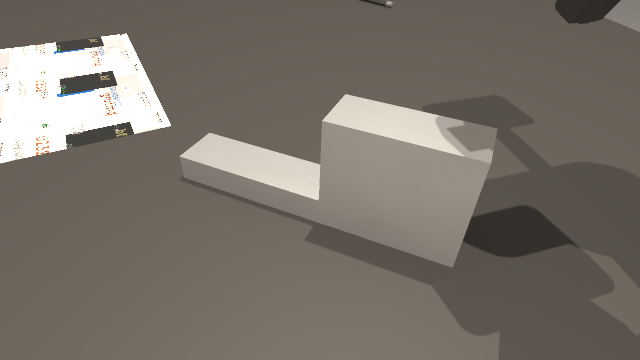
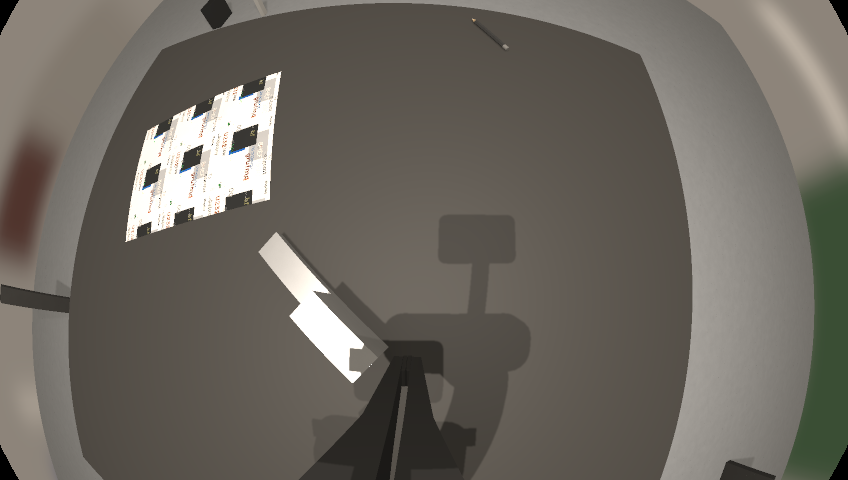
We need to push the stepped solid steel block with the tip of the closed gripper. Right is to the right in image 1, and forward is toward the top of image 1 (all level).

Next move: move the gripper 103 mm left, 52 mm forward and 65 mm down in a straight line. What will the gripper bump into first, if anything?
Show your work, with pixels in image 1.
Path of the gripper's tip: (575, 15) to (313, 96)
Height above the table: 107 mm to 43 mm
Nothing is in the way.
Answer: Nothing
